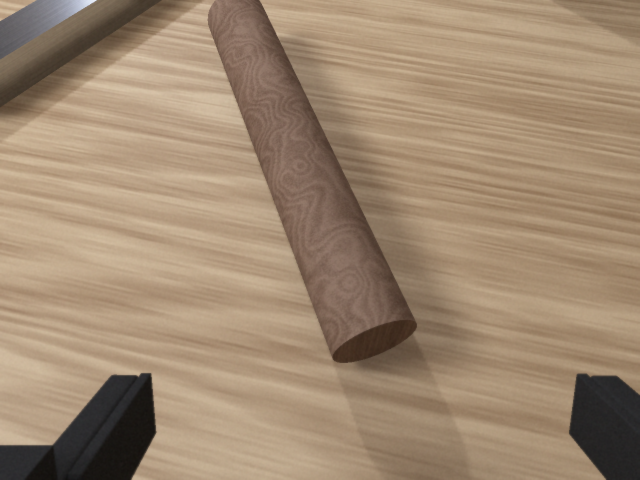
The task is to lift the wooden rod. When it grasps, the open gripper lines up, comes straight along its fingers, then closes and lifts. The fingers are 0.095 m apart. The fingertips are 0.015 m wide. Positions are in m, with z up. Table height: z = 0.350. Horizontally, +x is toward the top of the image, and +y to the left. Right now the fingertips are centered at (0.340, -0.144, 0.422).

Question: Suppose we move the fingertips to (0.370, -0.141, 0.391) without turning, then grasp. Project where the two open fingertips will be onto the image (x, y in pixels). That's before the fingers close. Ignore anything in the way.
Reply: (191, 328) and (493, 329)

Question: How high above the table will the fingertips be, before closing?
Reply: 0.041 m

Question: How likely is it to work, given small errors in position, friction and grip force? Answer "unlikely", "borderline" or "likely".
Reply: unlikely
